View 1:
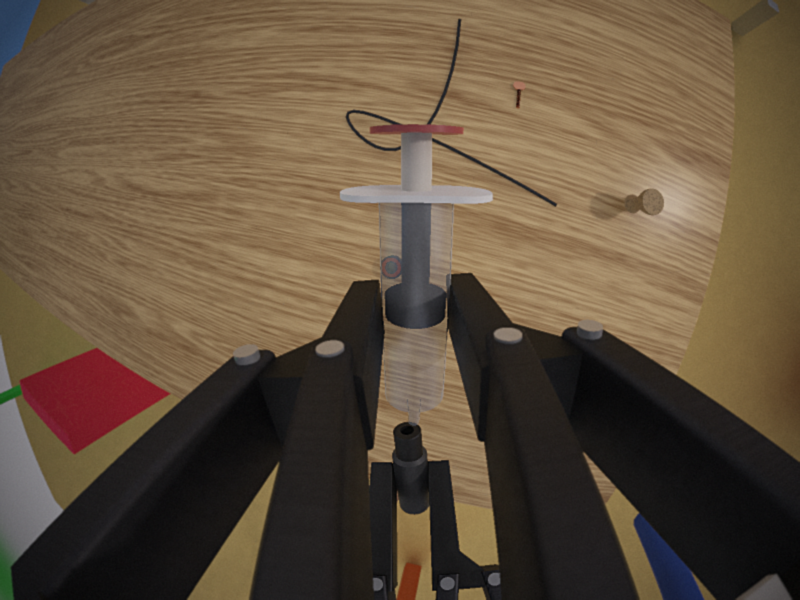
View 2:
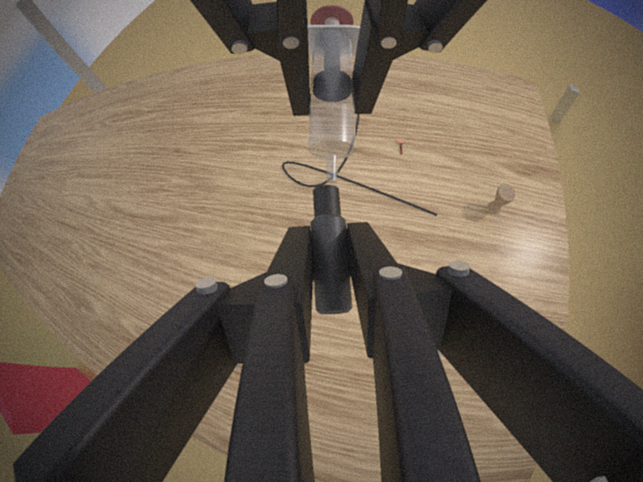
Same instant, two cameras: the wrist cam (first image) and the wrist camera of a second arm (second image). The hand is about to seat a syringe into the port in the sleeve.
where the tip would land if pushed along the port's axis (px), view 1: (414, 428)
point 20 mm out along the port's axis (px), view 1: (402, 382)
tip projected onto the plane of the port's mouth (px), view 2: (332, 189)
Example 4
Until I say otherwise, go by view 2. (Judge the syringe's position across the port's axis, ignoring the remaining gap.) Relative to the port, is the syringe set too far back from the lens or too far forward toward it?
Too far back from the lens, 0.8 mm.
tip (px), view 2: (331, 181)
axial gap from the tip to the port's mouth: 3.0 mm
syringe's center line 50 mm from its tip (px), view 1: (415, 280)
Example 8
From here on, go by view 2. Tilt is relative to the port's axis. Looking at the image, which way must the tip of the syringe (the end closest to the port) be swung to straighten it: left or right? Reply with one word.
right
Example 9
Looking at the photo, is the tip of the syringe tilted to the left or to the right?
To the left.
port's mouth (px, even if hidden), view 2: (325, 189)
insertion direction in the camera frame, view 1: [0.07, 0.93, 0.36]
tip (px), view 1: (413, 421)
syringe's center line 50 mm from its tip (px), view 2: (332, 74)
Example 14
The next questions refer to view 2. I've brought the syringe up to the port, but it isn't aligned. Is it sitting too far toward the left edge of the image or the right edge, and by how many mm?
The right edge, 2.4 mm
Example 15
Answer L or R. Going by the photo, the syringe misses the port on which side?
R
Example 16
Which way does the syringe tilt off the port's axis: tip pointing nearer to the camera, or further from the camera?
further
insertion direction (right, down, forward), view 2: [0.07, 0.98, -0.17]
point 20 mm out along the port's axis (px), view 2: (322, 141)
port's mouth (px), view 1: (407, 430)
